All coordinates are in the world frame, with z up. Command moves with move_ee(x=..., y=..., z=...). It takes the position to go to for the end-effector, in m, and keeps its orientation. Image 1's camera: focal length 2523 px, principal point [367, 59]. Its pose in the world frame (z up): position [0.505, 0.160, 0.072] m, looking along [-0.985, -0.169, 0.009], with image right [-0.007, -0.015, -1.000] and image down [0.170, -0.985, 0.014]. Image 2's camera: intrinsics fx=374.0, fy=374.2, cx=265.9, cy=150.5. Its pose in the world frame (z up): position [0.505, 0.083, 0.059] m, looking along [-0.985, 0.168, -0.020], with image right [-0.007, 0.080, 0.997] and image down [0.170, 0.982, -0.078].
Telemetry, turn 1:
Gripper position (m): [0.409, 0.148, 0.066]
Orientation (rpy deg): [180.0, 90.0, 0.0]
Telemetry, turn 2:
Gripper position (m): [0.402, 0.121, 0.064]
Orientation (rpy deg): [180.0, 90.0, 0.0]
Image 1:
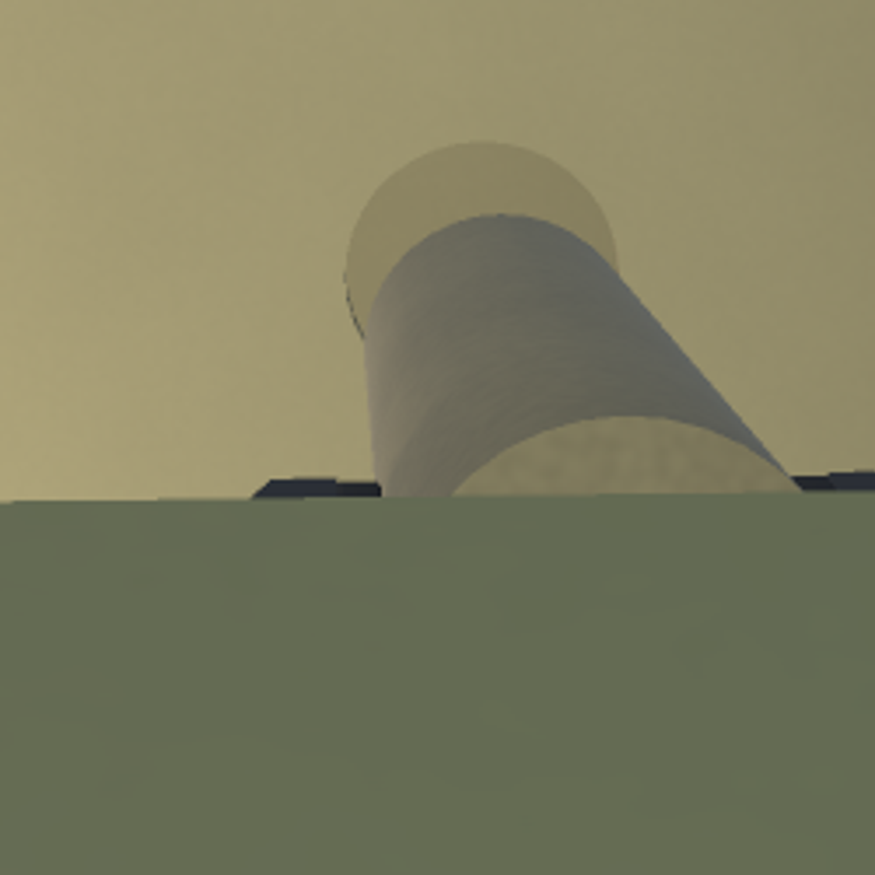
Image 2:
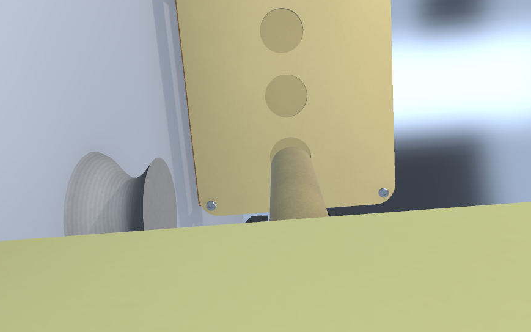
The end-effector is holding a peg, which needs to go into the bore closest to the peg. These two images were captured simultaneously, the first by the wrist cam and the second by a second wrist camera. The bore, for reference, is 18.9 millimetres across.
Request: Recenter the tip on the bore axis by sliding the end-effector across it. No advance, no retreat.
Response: move_ee(x=0.402, y=0.121, z=0.065)
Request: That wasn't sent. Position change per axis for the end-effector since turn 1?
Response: [-0.007, -0.027, -0.002]
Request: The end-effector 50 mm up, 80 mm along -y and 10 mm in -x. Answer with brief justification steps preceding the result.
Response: Now at [0.402, 0.121, 0.064]
Move by [-0.010, -0.080, 0.050]
x: 0.402 - 0.010 = 0.392
y: 0.121 - 0.080 = 0.041
z: 0.064 + 0.050 = 0.114
Final answer: move_ee(x=0.392, y=0.041, z=0.114)
